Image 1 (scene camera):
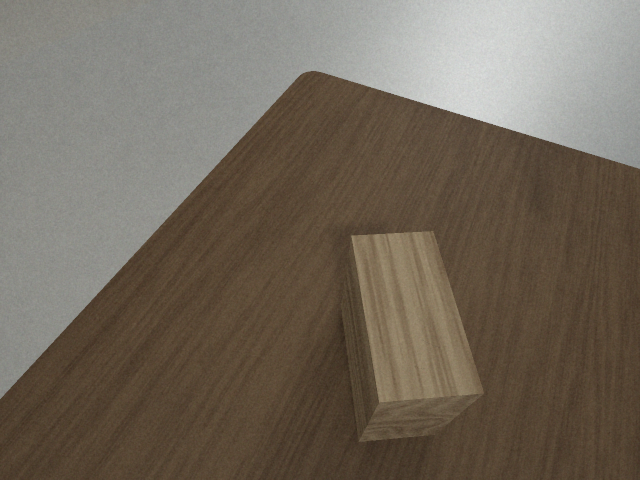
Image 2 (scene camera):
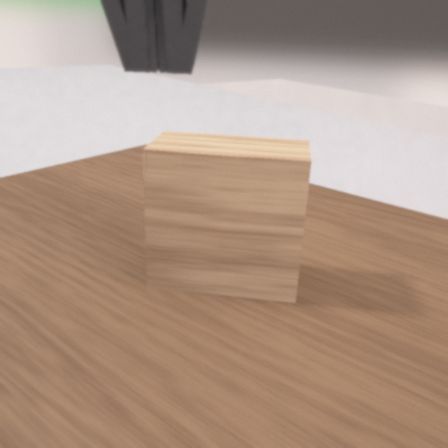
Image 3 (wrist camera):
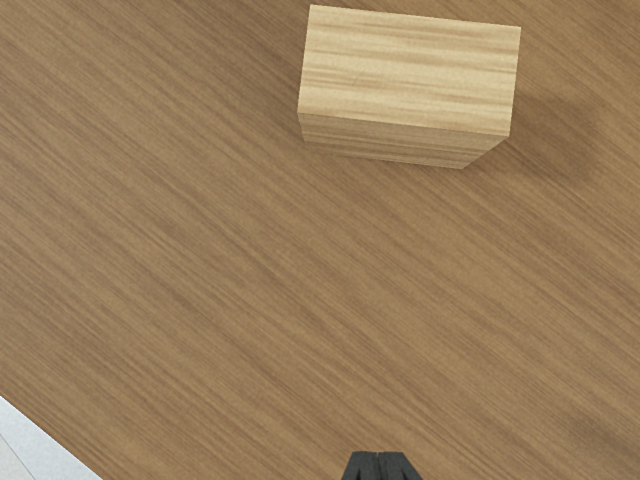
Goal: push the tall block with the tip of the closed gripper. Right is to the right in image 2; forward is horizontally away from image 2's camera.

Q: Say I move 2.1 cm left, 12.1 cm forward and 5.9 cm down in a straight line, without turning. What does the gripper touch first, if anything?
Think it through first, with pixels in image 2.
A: Path of the gripper's tip: [160, 67] to [150, 174]
Height above the table: 10.1 cm to 4.2 cm
After 9.9 cm, a finger hits the tall block at [167, 158].
Answer: The tall block
